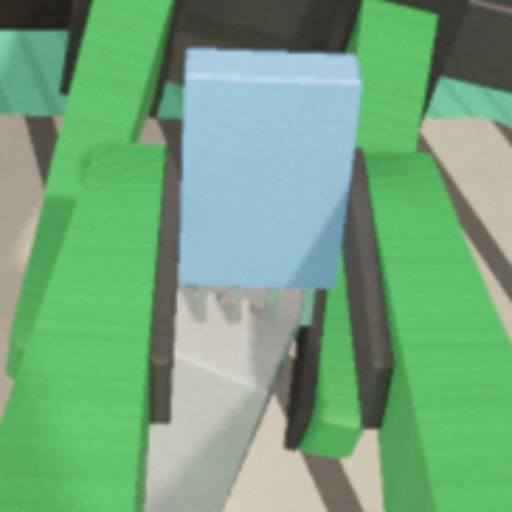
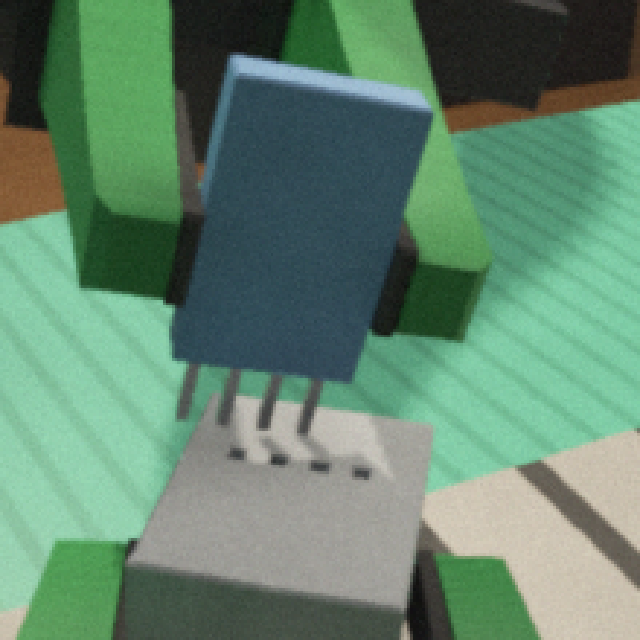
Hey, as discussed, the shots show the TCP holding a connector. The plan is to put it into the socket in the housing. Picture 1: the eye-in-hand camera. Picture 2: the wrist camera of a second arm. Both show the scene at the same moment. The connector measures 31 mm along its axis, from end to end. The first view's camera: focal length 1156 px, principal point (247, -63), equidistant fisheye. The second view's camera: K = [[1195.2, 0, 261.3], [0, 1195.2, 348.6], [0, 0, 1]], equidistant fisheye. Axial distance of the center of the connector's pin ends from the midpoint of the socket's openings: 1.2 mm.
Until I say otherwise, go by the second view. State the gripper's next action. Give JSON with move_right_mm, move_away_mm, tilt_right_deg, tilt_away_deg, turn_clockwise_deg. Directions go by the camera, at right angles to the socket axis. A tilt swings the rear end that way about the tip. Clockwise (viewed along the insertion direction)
{"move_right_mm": 4.9, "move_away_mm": -3.6, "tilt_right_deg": -10, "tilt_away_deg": 2, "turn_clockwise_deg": 19}
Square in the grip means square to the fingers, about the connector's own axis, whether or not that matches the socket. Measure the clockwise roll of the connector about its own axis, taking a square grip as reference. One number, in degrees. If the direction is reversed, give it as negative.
0
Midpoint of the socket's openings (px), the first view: (210, 290)
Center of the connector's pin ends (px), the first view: (253, 320)
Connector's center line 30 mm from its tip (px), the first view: (272, 72)
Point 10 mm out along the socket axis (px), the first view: (230, 223)
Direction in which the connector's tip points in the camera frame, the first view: [-0.05, 0.90, 0.44]
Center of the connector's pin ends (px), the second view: (241, 424)
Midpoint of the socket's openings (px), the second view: (298, 463)
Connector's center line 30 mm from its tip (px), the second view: (330, 91)
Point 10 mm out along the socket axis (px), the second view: (307, 356)
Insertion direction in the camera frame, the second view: [-0.05, 0.89, 0.46]
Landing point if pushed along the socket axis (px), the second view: (241, 436)
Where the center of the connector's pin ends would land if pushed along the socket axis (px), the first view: (250, 327)
